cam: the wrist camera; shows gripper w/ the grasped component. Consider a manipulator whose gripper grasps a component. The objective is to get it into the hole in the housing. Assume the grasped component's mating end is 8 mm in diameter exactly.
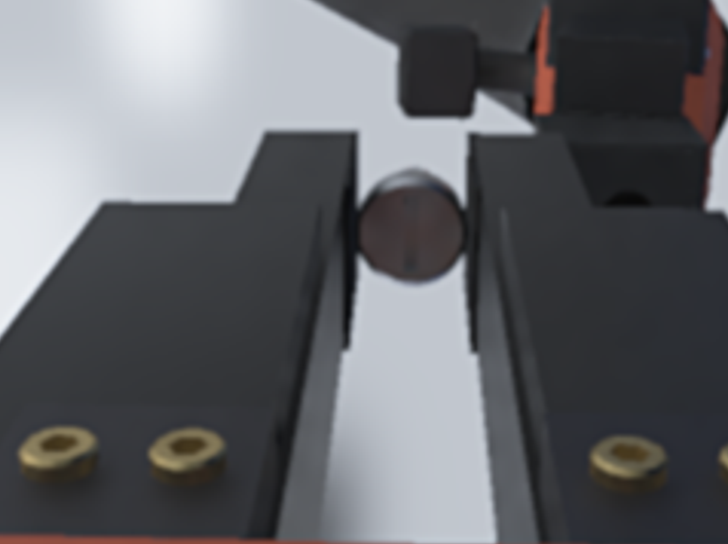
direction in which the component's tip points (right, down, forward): [0.03, -0.19, 0.98]
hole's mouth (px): [627, 215]
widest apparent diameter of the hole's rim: 53 px
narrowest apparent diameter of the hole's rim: 48 px
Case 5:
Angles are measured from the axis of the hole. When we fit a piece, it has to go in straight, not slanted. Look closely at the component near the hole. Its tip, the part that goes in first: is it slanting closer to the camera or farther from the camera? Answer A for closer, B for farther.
B
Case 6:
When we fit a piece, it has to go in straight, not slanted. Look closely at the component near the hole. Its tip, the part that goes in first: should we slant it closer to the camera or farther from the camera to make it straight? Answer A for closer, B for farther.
A
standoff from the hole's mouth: 3.2 mm
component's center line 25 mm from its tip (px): [411, 226]
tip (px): [414, 190]
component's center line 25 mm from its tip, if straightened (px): [413, 248]
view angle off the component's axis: 11°
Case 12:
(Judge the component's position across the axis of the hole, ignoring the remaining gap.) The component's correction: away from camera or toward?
Away from the camera.
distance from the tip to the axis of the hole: 34.4 mm
